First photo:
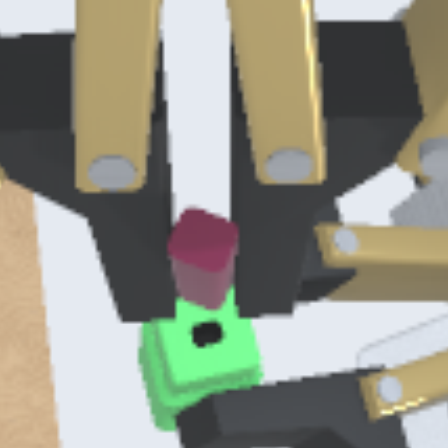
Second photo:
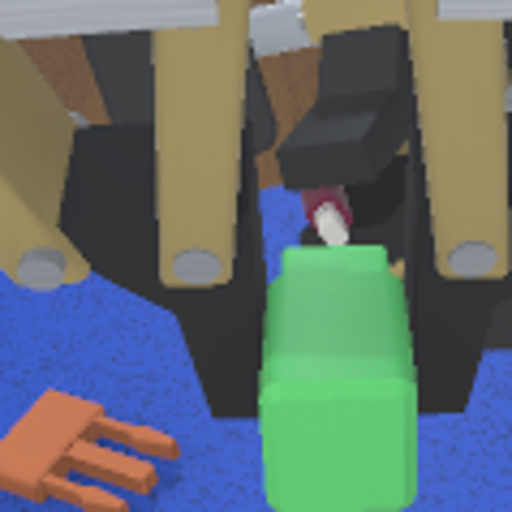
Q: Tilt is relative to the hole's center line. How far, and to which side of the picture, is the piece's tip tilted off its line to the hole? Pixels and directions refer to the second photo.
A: 5° to the right

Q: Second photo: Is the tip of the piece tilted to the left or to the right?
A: The tip is tilted to the right.

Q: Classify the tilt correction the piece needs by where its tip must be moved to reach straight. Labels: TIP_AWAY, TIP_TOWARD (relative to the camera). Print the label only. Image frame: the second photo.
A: TIP_AWAY

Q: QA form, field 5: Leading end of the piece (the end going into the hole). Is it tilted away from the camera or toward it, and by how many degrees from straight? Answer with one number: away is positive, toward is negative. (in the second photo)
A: -6°

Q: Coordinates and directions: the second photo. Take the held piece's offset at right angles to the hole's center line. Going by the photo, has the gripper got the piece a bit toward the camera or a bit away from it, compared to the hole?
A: A bit away from the camera, 2.0 mm.
